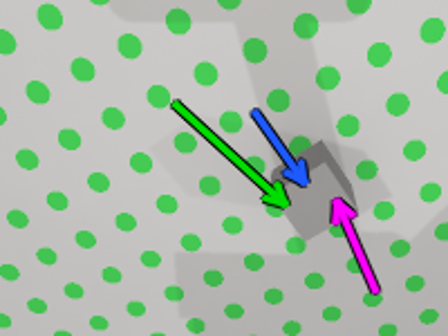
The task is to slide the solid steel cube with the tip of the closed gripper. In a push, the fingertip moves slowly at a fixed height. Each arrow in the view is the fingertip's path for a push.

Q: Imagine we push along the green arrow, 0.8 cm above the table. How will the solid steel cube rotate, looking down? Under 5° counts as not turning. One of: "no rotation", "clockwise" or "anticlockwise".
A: anticlockwise
